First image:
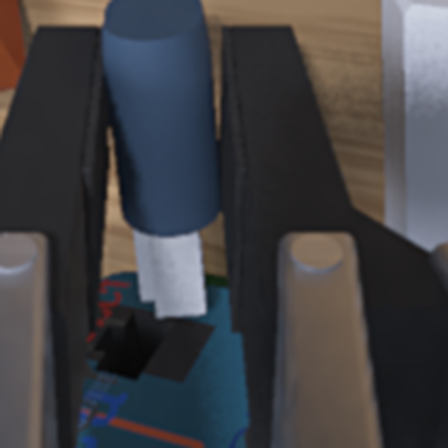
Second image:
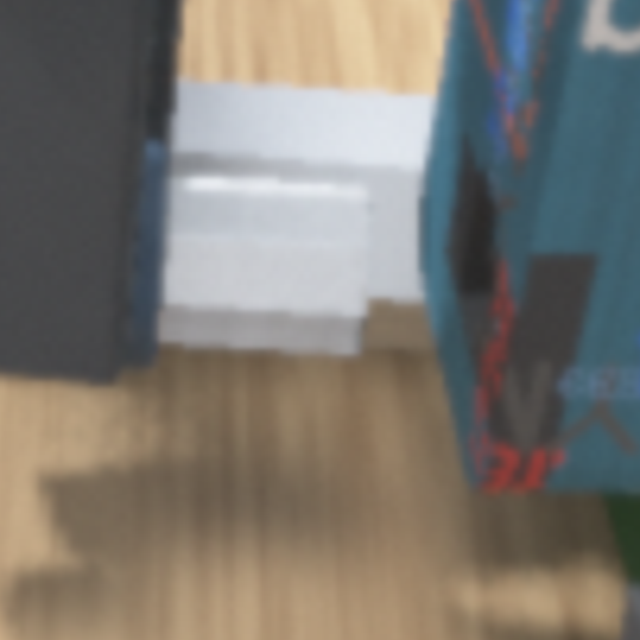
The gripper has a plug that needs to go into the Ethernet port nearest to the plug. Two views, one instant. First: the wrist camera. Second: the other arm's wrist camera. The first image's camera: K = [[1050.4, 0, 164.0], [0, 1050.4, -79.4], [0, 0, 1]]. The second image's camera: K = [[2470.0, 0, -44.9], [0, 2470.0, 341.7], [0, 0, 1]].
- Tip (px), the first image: (180, 287)
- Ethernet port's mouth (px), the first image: (135, 344)
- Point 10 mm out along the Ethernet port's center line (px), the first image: (122, 288)
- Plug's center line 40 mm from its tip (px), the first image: (155, 37)
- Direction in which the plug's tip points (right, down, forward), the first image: [0.09, 0.92, 0.37]
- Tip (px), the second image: (364, 270)
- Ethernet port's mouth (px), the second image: (477, 256)
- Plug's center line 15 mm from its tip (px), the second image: (162, 258)
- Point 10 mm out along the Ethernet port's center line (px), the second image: (337, 253)
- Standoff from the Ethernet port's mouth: 6.7 mm
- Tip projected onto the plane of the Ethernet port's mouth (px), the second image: (454, 272)
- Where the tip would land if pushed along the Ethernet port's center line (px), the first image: (188, 324)

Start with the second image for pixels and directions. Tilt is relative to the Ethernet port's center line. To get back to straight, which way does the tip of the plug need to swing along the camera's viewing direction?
Away from the camera

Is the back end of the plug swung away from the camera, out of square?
Yes

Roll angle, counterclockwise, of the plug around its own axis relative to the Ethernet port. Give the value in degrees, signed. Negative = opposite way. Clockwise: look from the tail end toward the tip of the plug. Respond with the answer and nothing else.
27

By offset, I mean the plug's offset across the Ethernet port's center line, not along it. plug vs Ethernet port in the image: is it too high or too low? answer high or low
low

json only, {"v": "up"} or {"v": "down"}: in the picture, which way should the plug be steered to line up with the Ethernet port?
{"v": "up"}

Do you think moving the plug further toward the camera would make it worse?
No

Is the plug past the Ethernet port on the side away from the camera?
Yes

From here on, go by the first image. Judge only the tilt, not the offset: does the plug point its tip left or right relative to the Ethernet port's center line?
Left

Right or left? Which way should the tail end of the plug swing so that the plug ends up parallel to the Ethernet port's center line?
Left

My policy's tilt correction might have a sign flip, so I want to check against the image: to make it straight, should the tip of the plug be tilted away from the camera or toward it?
The tip should be tilted toward the camera.

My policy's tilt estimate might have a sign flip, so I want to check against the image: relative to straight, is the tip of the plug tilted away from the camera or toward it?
The tip is tilted away from the camera.
